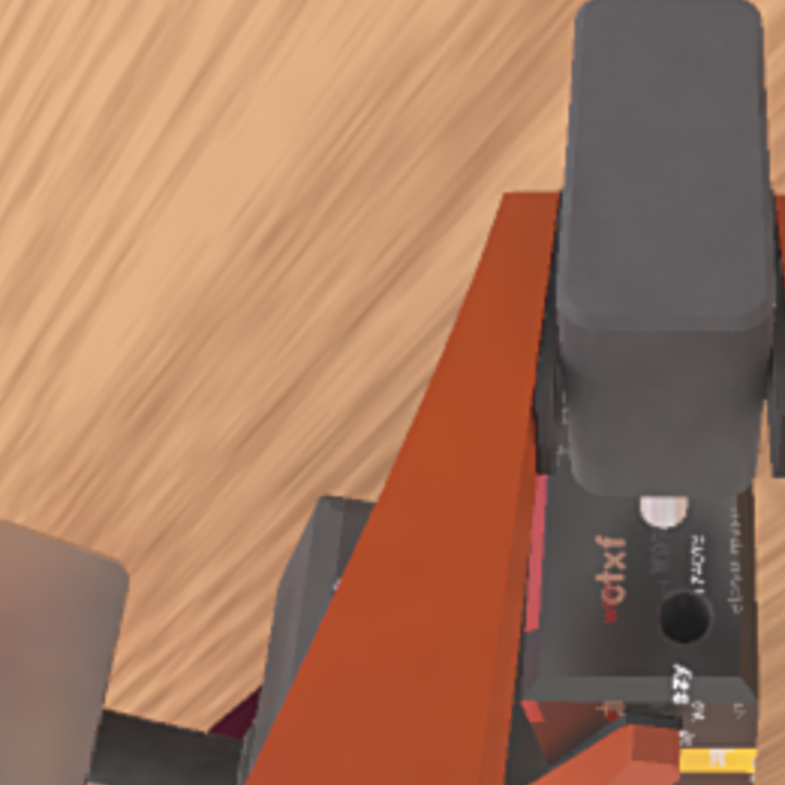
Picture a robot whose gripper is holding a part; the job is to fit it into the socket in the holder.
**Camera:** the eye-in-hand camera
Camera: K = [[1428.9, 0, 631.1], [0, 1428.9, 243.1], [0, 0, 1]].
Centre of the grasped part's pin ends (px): (664, 423)
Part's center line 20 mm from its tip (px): (665, 303)
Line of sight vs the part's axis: 31 degrees
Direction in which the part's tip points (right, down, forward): [0.01, 0.62, 0.78]
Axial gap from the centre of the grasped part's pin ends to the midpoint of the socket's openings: 26.6 mm
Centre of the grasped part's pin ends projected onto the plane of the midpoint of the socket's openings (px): (672, 524)

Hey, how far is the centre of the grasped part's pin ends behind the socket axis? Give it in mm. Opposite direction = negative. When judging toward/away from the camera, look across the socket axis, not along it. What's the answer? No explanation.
1.3

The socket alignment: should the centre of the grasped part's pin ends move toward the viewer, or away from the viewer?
Toward

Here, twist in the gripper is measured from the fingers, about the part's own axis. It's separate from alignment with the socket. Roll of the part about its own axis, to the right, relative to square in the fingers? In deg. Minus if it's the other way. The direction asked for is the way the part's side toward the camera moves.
0

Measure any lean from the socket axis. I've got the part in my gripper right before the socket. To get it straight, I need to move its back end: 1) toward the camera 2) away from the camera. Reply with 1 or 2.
1

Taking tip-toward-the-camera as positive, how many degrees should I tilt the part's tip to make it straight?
-6 degrees

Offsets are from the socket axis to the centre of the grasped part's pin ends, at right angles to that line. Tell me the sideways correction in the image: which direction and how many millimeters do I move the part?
Right, 1.3 mm

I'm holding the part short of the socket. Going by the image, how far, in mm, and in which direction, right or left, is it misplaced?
1.3 mm, left
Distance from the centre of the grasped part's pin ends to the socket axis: 1.9 mm
